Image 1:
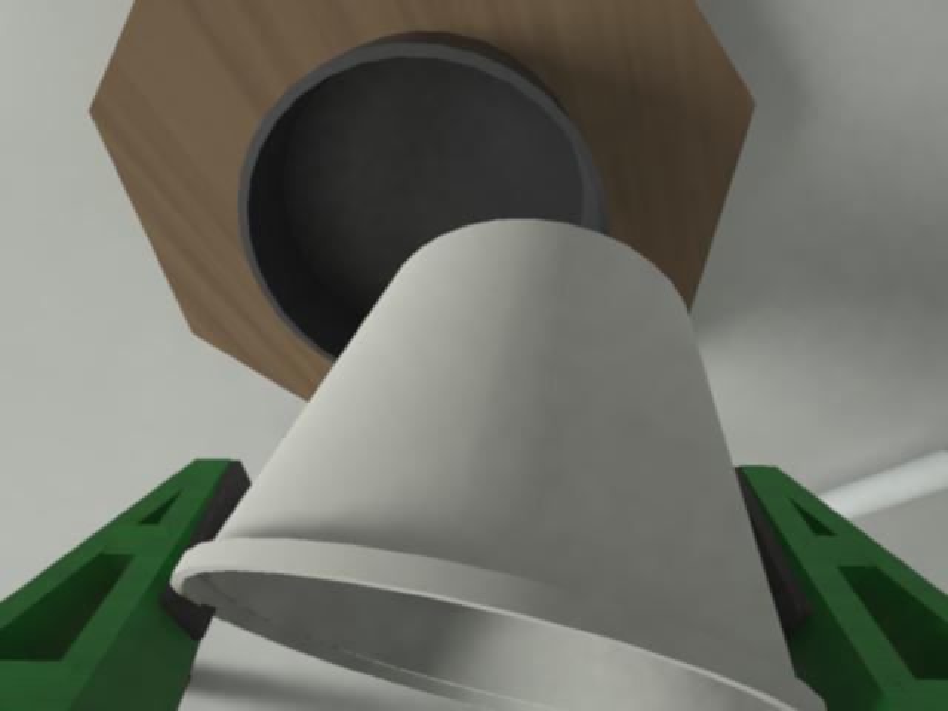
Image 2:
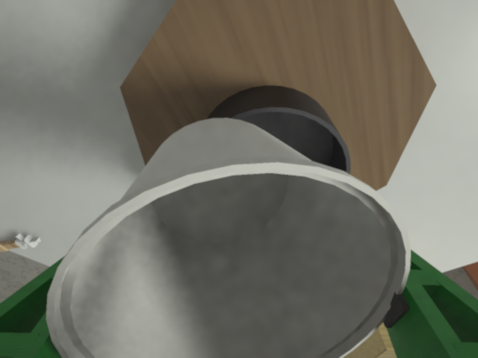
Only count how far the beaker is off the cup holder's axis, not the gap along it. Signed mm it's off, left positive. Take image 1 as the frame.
-19.8 mm
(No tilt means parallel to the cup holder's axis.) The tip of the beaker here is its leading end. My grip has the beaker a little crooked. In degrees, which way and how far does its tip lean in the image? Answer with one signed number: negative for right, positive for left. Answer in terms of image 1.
-10°
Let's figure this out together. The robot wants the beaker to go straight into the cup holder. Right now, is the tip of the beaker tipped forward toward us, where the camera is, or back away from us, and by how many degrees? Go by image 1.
Forward toward us, 12 degrees.
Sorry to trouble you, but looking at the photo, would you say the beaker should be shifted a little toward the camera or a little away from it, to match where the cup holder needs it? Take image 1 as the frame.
toward
